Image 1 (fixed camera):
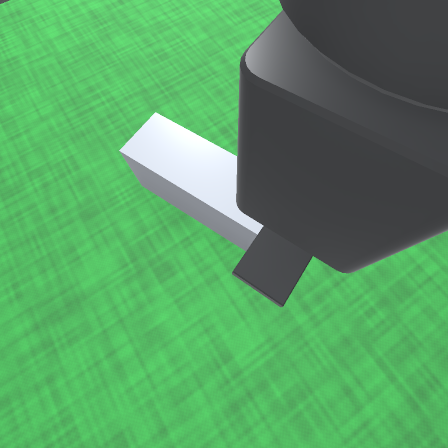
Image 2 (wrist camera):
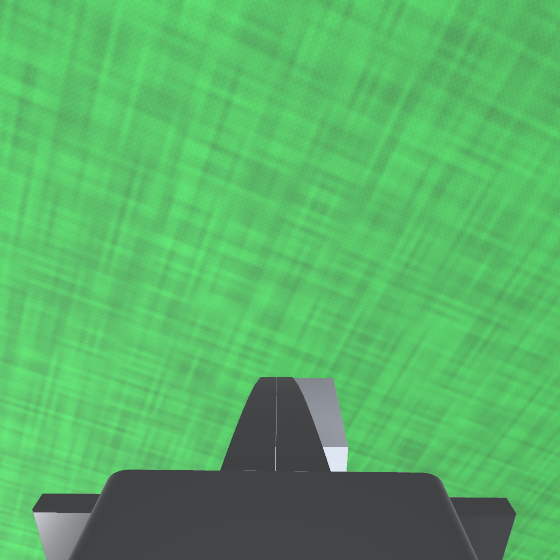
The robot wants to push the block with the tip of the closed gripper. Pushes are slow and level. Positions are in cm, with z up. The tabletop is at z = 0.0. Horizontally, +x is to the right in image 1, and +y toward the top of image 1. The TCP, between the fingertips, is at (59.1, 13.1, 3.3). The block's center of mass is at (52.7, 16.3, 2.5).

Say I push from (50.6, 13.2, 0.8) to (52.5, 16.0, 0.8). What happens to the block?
It slides along with almost no turn.
